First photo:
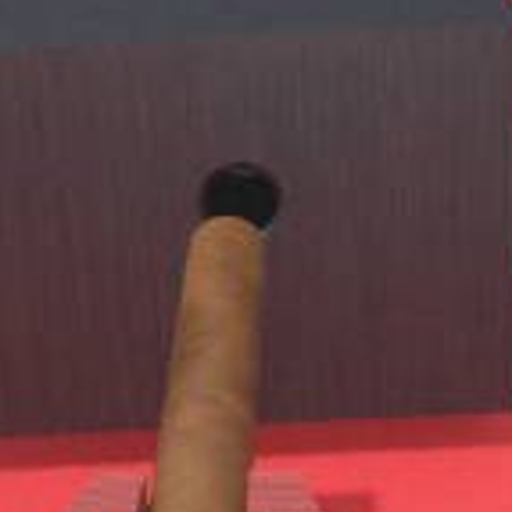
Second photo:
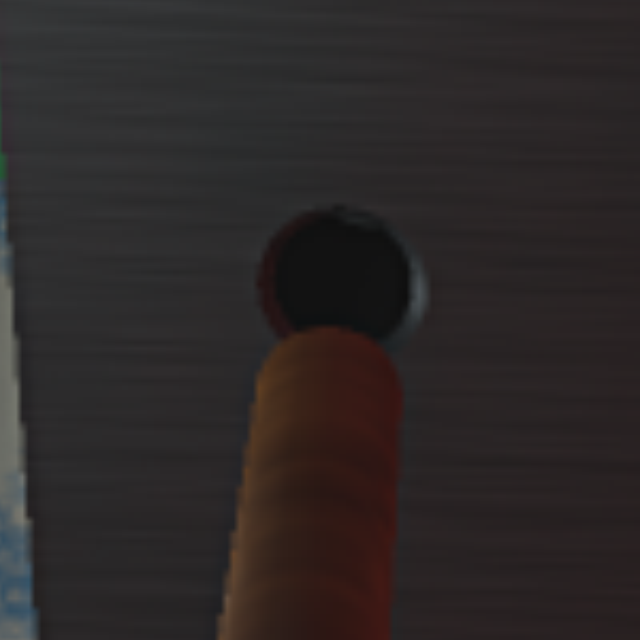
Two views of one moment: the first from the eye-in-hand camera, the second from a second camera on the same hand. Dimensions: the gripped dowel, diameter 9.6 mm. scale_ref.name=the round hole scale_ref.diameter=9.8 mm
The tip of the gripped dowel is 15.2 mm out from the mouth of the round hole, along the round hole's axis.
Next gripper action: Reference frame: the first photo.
Tilt the gripped dowel's tail end 2.5 degrees closer to the camera, pivoting on its leading end. Shift the gripped dowel 1 mm right and 1 mm closer to the camera. Then guide it straight in.
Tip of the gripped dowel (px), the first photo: [227, 251]
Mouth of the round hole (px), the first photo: [240, 205]
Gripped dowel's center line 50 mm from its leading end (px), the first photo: [204, 471]
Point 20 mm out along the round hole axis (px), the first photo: [237, 262]
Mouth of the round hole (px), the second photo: [342, 288]
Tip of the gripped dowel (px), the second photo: [329, 395]
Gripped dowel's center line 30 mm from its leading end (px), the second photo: [307, 618]
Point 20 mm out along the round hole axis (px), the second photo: [316, 405]
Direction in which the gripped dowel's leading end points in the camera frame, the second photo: [-0.01, -0.58, 0.81]
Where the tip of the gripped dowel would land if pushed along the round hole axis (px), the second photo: [348, 307]
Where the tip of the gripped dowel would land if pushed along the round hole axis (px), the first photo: [230, 208]
